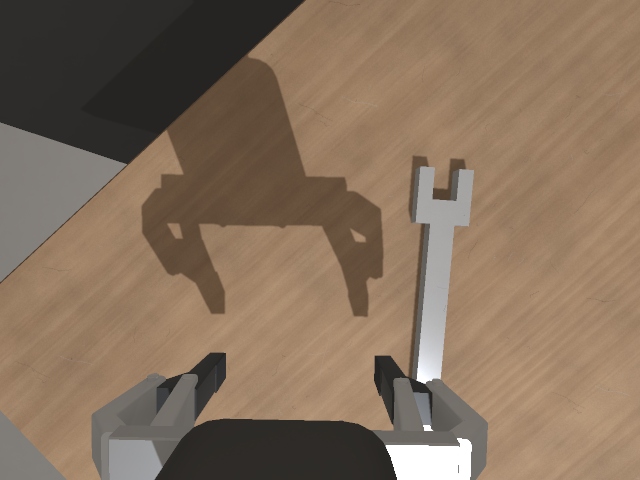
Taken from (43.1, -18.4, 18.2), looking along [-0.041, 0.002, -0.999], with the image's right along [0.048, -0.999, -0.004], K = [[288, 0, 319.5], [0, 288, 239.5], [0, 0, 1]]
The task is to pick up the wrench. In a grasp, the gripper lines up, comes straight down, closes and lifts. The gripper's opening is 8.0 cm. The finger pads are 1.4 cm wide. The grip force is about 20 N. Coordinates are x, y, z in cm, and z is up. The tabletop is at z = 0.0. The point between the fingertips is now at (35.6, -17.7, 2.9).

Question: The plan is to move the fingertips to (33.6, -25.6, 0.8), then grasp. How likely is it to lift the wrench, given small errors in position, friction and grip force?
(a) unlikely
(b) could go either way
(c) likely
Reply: b

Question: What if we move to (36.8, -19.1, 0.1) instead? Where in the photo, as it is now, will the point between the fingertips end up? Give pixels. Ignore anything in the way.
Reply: (326, 328)

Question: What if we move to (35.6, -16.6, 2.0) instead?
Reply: (283, 358)

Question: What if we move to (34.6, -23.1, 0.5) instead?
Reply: (389, 367)
